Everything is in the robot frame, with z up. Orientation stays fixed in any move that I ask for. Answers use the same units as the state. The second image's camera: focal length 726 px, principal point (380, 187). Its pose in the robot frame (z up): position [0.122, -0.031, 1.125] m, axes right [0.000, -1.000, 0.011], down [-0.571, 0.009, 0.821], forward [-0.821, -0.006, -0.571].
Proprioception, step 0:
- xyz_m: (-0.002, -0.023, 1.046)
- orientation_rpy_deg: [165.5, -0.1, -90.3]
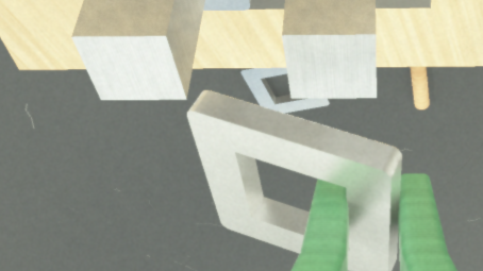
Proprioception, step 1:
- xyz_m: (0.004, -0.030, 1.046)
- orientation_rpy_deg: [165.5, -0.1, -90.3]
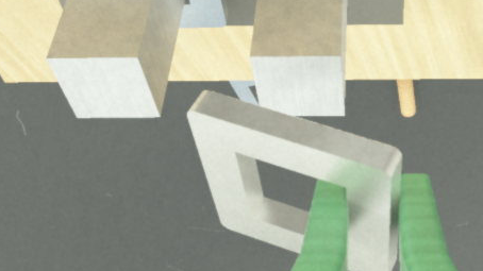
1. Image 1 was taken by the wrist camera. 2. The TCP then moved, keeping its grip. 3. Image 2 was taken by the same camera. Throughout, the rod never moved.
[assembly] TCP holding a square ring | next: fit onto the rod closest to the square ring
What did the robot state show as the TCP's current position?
(0.004, -0.030, 1.046)
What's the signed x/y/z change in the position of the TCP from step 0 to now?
(0.006, -0.007, 0.000)
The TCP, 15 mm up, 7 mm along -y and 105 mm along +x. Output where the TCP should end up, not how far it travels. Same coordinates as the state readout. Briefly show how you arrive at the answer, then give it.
Now at (0.004, -0.030, 1.046)
Move by (0.105, -0.007, 0.015)
x: 0.004 + 0.105 = 0.109
y: -0.030 - 0.007 = -0.037
z: 1.046 + 0.015 = 1.061
Answer: (0.109, -0.037, 1.061)
